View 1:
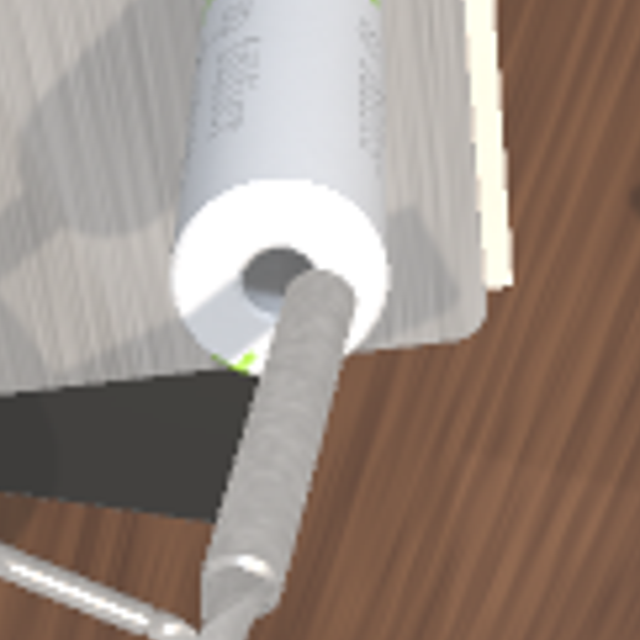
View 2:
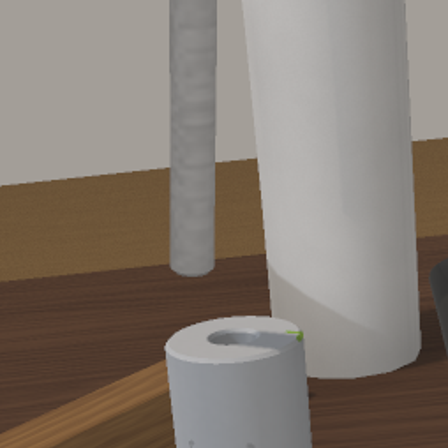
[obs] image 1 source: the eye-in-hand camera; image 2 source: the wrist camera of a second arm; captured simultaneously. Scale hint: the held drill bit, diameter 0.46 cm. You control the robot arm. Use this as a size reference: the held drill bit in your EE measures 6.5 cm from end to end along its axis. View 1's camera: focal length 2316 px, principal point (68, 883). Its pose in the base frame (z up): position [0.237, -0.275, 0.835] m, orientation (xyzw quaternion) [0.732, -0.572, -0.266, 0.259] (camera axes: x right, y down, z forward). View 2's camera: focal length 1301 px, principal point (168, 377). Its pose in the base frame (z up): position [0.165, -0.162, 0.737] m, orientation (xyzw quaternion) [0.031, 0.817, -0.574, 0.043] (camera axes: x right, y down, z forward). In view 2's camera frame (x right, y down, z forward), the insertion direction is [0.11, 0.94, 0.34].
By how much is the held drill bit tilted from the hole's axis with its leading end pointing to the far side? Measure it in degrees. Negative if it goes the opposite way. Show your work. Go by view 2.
If it were straight, the held drill bit would be seen about 75° from end-on
It's seen about 68° from end-on
Its tail end leans 75 - 68 = 7° to the near side, so its leading end points to the far side
Answer: +7
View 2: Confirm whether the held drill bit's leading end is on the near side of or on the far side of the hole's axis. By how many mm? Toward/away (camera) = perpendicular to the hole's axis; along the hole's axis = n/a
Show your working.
View 2: leading end at (192, 270), hole at (233, 336)
View 1: leading end at (321, 297), hole at (278, 284)
Let g be the gap along the axis, d the offset away from view 2's camera, and s the offset to the right in view 2
s ≈ -3.6 mm
In view 2 it looks 7.3 mm out along the axis: 0.95 g + 0.31 d = 7.3
In view 1 it looks 2.8 mm across the axis (right is positive): 0.97 d - 0.22 s = 2.8
Solving: g = 7.0 mm, d = 2.1 mm
Answer: 2.1 mm to the far side
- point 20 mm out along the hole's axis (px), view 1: (269, 448)
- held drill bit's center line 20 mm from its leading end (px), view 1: (267, 488)
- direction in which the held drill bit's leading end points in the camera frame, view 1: [0.23, -0.72, 0.66]
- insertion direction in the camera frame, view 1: [0.09, -0.68, 0.72]
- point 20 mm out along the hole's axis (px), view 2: (215, 147)
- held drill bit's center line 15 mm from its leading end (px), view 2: (192, 130)
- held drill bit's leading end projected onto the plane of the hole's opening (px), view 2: (198, 333)
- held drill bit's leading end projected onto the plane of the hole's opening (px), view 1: (323, 243)
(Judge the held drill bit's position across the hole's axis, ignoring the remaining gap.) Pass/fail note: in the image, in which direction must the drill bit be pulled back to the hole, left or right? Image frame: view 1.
Left
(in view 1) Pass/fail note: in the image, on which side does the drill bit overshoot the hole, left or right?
Right
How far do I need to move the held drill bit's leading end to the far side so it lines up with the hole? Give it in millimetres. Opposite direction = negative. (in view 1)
+3.0
